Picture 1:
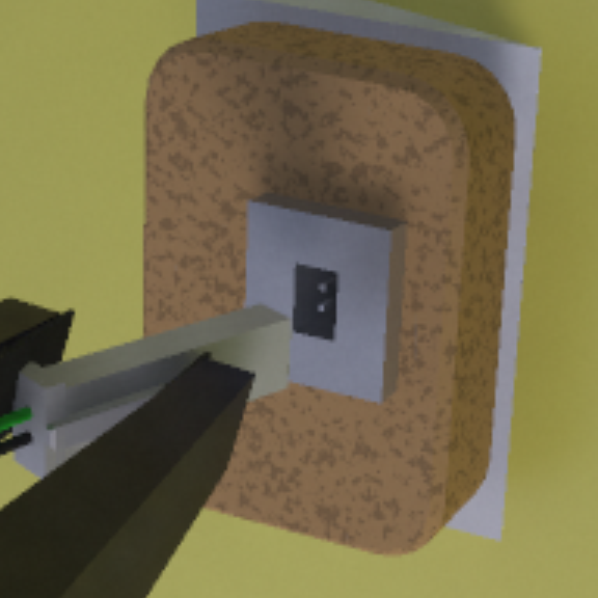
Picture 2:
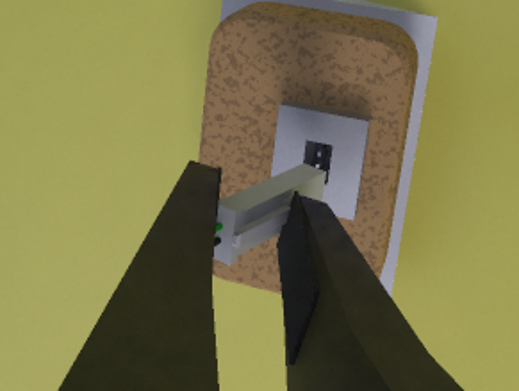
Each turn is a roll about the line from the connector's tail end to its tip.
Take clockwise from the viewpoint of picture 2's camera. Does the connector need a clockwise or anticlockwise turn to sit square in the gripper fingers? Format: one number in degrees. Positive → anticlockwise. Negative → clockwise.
-14

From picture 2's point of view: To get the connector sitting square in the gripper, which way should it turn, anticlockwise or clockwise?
clockwise

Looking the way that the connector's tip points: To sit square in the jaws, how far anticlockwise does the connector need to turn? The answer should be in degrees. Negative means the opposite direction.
-14

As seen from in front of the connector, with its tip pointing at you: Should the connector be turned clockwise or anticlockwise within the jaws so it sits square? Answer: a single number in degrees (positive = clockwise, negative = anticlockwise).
-14
